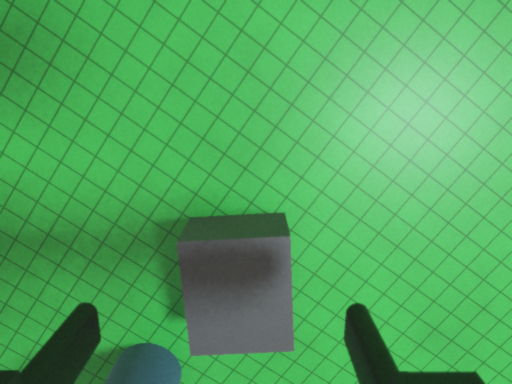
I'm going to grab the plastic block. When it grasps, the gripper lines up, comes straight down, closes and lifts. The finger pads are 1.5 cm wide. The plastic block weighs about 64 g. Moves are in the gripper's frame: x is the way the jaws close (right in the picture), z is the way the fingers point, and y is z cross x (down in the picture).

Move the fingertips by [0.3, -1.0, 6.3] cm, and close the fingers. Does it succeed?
Yes

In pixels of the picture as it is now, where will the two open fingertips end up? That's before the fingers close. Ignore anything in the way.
[162, 218] and [319, 218]

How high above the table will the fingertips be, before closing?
0.7 cm
